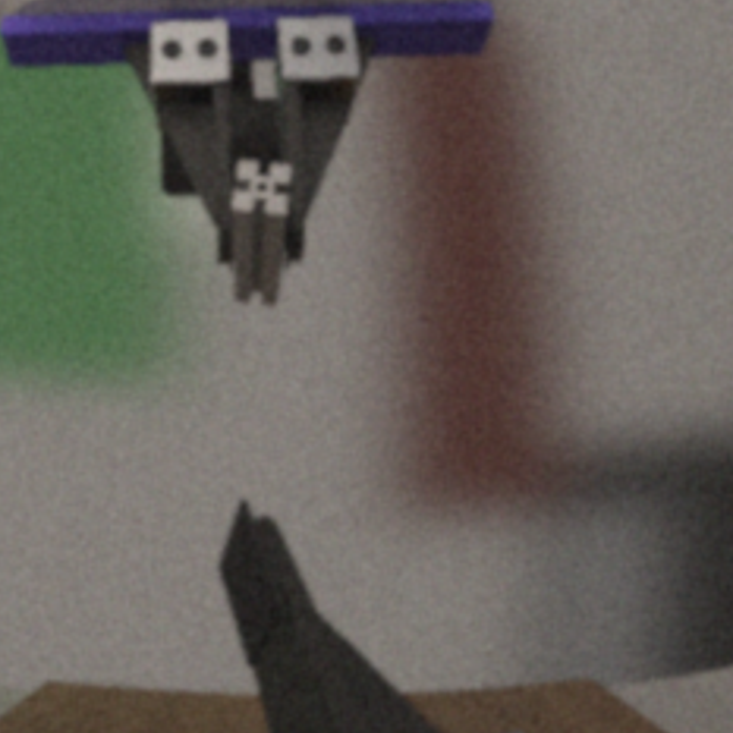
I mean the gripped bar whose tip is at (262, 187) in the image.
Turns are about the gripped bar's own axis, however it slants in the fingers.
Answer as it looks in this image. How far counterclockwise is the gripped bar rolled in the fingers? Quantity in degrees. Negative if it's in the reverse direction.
-9
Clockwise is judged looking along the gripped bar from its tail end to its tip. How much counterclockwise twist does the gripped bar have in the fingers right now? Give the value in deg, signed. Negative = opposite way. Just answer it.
9
